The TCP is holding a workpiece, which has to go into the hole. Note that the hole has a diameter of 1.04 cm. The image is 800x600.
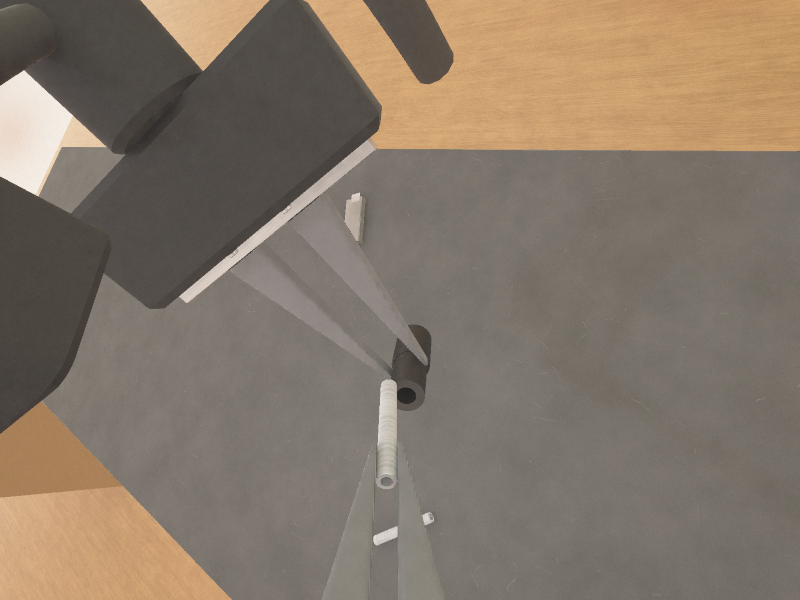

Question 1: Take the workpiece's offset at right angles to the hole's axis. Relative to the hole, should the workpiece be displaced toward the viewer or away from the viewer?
Away from the viewer

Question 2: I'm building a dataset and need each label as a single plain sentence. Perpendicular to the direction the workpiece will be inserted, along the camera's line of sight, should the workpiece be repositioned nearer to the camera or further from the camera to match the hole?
It should be repositioned further from the camera.

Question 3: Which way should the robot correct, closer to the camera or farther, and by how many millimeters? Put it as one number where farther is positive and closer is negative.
+6.4 mm

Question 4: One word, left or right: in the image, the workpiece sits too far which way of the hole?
left

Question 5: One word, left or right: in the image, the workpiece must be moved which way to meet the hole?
right

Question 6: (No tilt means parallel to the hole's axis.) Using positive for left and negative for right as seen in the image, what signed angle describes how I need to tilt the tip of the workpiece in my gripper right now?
-6°
